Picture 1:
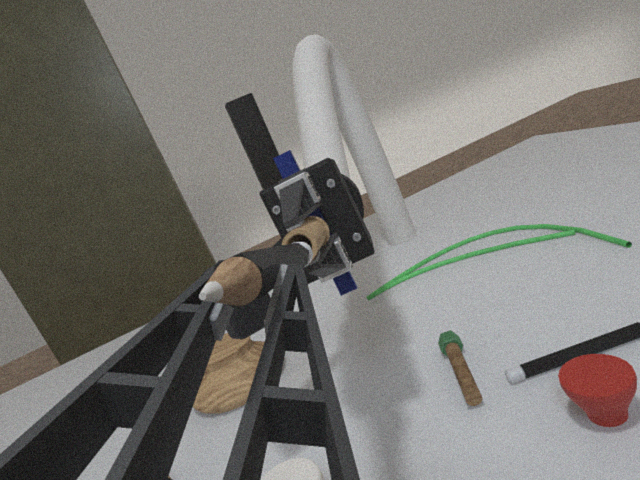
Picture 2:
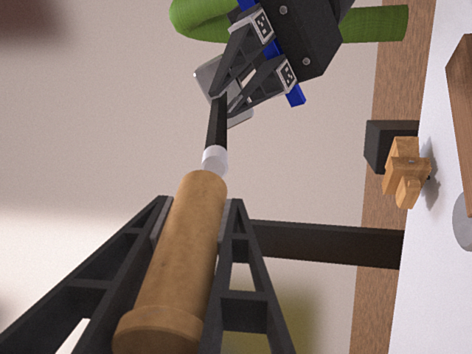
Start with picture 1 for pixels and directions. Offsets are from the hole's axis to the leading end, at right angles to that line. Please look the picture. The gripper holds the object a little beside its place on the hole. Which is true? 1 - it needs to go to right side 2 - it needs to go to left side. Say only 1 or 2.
2
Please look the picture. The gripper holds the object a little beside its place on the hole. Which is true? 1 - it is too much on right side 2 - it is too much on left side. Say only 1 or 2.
1
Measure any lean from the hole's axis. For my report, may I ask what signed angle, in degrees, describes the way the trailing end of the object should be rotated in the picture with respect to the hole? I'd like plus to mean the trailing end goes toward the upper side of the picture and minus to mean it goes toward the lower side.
-7°
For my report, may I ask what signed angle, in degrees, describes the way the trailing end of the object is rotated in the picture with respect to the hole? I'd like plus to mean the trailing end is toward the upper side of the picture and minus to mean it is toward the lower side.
+7°
